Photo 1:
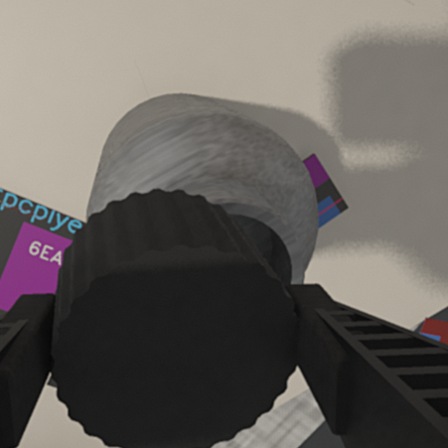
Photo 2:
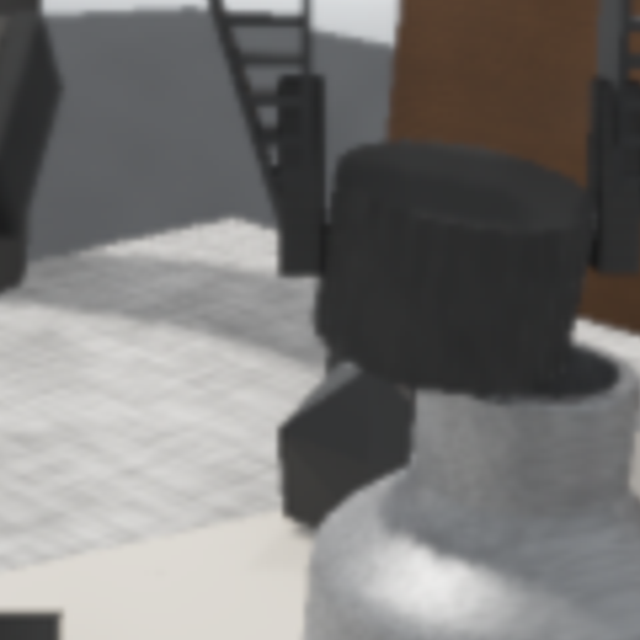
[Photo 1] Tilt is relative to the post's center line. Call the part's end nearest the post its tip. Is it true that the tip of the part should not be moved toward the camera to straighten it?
Yes
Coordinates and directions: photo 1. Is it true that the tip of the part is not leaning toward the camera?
No
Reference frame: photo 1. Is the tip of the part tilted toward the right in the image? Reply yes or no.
no
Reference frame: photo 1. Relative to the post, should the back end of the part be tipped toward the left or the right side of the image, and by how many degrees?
Toward the left side, 3 degrees
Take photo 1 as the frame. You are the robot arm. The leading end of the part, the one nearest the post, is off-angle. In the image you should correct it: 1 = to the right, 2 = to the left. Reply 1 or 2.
1
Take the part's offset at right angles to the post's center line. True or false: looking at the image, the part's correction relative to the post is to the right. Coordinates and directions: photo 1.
True
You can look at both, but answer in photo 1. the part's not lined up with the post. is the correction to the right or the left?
to the right
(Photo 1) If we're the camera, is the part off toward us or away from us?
toward us
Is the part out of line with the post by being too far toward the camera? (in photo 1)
Yes
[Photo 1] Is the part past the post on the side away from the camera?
No
